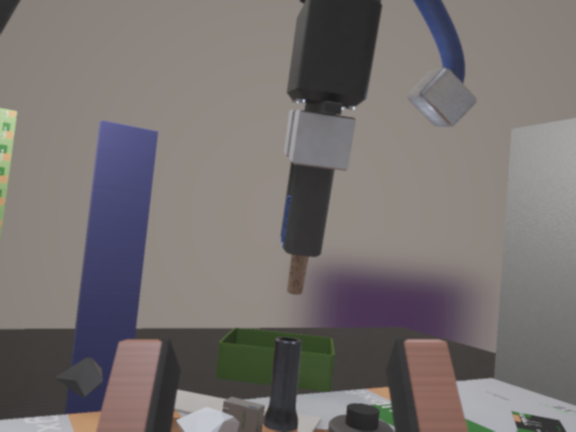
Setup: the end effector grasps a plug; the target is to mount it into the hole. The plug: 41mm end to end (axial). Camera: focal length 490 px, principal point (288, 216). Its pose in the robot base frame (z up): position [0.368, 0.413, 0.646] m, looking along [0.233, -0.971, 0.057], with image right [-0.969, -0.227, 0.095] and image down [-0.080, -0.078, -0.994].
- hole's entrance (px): (288, 339)
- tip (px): (294, 291)
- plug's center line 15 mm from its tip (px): (297, 270)
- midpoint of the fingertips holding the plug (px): (299, 246)
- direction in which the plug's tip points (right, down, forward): [-0.14, 0.97, 0.20]

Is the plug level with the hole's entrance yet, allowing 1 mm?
no
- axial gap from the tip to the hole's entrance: 31.5 mm
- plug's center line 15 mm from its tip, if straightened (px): (296, 269)
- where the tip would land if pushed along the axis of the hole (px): (290, 339)

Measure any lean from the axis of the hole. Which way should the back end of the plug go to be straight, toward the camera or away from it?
Away from the camera, by 15°.

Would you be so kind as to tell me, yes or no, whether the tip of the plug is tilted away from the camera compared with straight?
Yes

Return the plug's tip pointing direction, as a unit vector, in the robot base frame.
[0.10, -0.23, -0.97]

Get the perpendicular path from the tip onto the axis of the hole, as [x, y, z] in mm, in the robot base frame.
[0.9, 0.4, 0.0]

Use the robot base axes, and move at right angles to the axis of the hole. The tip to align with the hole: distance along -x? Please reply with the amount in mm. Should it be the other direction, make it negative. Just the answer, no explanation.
-0.9

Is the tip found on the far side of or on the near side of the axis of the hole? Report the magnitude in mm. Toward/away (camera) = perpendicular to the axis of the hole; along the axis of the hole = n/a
Can't tell exactly from this view: probably between 9.0 mm to the near side and 6.0 mm to the far side. I'd look again from closer, or from another side.

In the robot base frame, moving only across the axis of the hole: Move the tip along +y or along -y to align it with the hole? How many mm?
Can't tell exactly from this view: probably between 6.0 mm -y and 5.0 mm +y. A closer look or another angle would help.
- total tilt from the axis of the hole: 15 degrees
